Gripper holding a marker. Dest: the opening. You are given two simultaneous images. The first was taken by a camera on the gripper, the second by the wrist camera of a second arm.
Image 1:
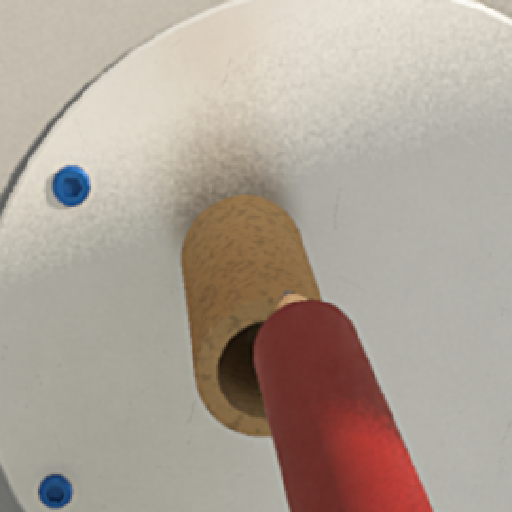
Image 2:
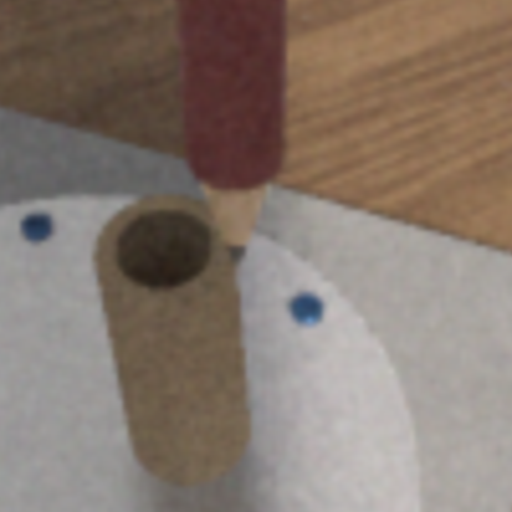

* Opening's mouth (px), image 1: (267, 370)
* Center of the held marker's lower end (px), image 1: (287, 295)
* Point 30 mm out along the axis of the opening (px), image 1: (287, 459)
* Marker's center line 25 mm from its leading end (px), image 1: (307, 355)
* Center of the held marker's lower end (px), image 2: (237, 260)
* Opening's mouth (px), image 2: (164, 248)
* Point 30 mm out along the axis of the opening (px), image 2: (144, 107)
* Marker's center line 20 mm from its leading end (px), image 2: (235, 170)
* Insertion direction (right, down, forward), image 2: [-0.01, 0.68, 0.73]
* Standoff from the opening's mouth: 3.7 mm
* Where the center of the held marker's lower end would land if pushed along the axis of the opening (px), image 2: (238, 276)
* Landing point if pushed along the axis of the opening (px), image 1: (285, 286)

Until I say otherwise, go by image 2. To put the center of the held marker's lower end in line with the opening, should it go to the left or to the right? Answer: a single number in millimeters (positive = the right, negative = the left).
-10.0

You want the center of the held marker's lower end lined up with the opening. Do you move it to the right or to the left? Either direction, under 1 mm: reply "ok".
Left

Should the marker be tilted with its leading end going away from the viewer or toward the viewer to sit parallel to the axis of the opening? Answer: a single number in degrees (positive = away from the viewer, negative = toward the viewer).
-1

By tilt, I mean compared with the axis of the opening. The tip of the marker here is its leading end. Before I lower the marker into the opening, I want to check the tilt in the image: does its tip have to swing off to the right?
Yes

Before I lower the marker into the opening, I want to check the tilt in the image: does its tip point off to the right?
No

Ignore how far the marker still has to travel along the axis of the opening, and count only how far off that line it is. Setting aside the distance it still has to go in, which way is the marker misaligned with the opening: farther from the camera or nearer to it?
Nearer

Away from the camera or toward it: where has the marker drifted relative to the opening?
Toward it
